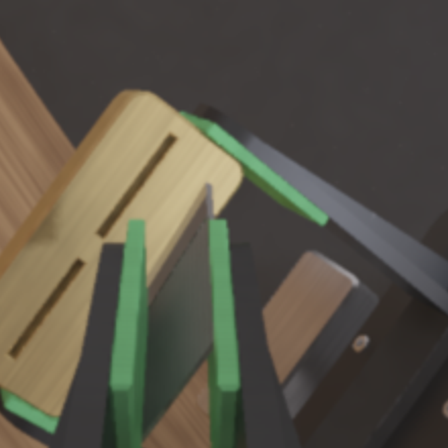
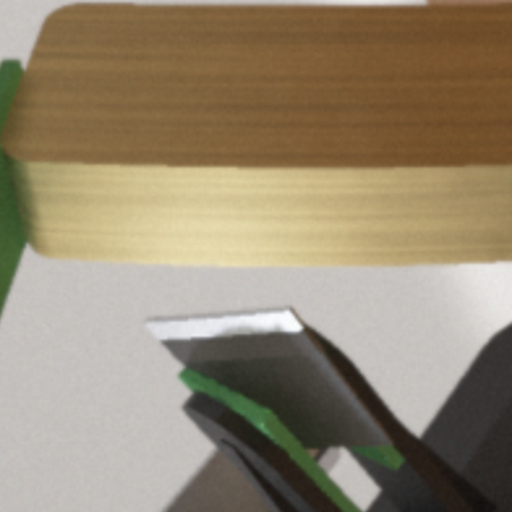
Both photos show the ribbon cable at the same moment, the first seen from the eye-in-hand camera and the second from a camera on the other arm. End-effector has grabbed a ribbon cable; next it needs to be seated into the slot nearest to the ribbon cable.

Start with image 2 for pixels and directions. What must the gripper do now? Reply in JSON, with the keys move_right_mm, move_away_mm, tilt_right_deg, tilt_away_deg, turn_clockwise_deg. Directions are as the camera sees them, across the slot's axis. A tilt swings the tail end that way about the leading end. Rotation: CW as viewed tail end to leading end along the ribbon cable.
{"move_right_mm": -2.3, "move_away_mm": 5.1, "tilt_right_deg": -23, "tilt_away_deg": 7, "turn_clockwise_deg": 12}

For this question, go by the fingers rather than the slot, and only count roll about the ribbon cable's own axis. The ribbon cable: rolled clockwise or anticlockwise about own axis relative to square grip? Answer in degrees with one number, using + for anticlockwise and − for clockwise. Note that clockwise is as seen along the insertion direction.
-27.8
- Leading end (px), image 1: (174, 239)
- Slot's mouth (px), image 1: (136, 186)
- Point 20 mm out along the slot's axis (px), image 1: (157, 202)
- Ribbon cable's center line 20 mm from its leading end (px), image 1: (172, 315)
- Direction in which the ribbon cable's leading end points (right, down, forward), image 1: [0.00, -0.43, 0.90]
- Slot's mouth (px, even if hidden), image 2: (177, 162)
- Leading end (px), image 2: (214, 315)
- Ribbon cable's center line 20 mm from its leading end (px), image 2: (278, 391)
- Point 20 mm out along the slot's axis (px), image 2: (191, 266)
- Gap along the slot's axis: 2.5 cm
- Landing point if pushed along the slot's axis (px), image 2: (200, 189)
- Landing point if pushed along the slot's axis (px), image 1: (145, 213)

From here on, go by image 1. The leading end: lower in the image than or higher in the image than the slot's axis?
Lower

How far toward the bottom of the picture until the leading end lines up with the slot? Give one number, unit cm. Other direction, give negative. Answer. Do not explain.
-0.5
